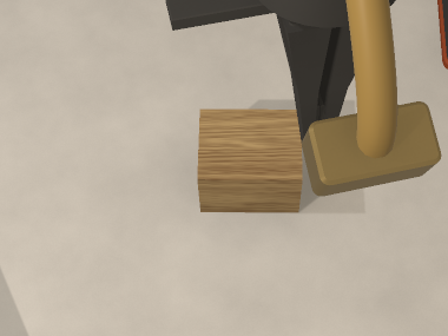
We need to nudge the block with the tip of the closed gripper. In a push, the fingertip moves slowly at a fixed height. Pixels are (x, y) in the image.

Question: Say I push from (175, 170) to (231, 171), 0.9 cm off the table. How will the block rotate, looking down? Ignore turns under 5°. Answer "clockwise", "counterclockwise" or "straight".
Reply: straight

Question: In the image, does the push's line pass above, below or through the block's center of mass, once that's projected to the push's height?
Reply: Through it

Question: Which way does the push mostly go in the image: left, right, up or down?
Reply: right
